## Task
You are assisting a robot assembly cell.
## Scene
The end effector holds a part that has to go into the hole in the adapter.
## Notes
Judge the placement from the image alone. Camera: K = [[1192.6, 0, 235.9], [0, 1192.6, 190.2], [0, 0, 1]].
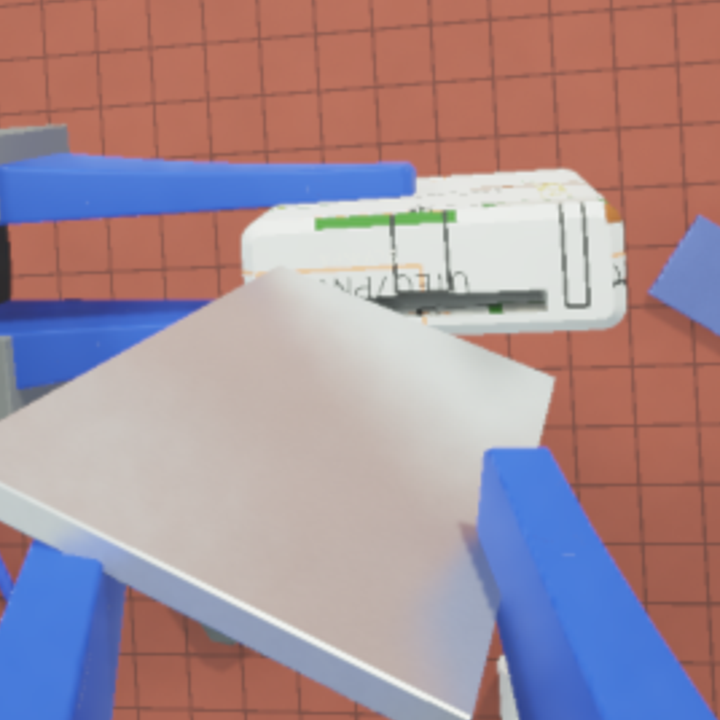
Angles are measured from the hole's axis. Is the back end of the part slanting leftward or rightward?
It slants leftward.

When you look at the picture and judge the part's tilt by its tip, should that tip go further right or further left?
The tip should go further left.

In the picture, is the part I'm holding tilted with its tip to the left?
No

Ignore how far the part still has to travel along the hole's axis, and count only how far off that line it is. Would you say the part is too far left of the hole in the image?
No

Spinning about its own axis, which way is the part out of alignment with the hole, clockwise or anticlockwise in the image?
It's out clockwise.

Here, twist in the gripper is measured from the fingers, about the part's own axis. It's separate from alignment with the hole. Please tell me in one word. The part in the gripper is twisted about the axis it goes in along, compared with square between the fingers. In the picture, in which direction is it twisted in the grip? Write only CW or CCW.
CW
